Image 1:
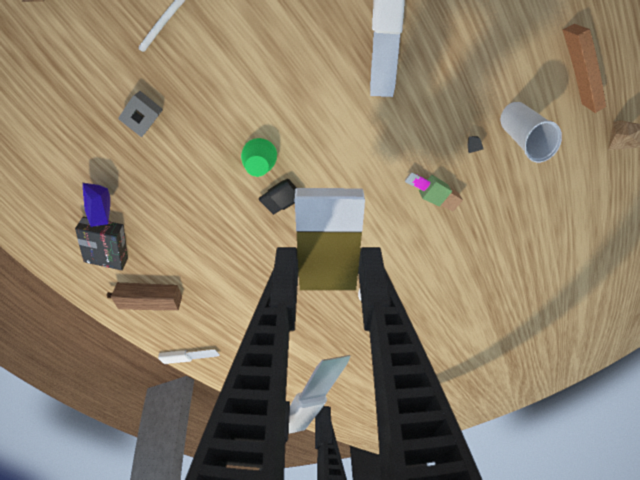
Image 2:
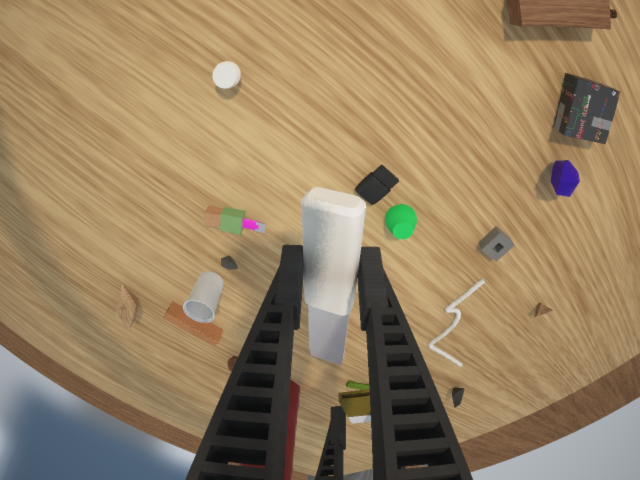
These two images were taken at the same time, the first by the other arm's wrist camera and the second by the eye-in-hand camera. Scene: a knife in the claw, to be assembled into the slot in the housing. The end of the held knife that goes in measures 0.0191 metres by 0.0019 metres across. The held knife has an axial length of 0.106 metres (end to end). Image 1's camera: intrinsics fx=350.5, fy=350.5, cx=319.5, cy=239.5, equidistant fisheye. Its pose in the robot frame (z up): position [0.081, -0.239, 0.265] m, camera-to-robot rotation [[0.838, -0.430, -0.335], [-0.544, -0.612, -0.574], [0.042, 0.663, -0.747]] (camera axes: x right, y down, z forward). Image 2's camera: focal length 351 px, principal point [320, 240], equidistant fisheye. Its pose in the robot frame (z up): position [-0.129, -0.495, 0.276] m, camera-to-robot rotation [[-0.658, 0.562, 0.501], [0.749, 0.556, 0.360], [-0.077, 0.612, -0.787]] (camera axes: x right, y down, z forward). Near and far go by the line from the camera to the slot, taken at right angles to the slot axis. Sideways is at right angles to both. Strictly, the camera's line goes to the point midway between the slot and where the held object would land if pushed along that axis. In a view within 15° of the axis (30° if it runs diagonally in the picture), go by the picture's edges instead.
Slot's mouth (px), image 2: [355, 395]

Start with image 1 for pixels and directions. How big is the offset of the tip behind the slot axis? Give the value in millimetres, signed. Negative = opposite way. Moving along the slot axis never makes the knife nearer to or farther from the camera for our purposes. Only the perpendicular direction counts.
-2.2

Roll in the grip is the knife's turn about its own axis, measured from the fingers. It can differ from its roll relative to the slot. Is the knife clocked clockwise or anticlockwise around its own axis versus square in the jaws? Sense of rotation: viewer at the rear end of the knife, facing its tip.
Clockwise

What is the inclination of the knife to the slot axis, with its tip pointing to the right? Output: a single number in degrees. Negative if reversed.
+16

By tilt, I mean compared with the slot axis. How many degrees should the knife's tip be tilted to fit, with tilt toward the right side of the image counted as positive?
-16°
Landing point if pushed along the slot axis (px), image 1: [341, 288]
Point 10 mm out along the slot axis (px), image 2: [352, 389]
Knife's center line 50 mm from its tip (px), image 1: [312, 396]
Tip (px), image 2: [326, 359]

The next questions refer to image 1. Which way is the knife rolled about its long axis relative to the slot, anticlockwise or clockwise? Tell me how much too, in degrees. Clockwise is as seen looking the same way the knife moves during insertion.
Clockwise, 21°
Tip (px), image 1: [336, 357]
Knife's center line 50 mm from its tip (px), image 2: [328, 304]
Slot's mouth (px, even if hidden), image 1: [327, 284]
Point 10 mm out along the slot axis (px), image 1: [327, 299]
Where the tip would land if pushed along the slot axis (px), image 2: [347, 399]

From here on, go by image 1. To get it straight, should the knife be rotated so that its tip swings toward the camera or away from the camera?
Toward the camera

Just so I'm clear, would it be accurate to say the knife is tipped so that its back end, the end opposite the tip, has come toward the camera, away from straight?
Yes
